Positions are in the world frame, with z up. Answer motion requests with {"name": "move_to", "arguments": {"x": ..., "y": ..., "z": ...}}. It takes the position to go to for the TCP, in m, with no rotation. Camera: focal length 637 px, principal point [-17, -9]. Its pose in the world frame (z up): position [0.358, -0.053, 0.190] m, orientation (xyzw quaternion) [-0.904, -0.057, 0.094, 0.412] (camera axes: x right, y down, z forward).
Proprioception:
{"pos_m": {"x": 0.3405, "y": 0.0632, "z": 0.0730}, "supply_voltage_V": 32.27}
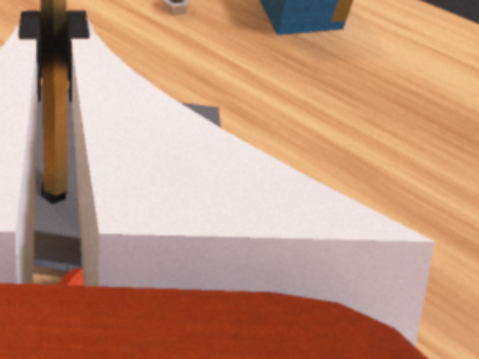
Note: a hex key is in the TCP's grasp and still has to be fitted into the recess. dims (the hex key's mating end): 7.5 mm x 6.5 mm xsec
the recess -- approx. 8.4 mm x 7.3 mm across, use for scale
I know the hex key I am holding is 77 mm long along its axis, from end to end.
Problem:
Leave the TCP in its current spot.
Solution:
{"name": "move_to", "arguments": {"x": 0.3405, "y": 0.0632, "z": 0.0730}}
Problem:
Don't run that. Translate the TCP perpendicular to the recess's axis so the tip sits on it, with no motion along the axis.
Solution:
{"name": "move_to", "arguments": {"x": 0.3400, "y": 0.0630, "z": 0.0731}}
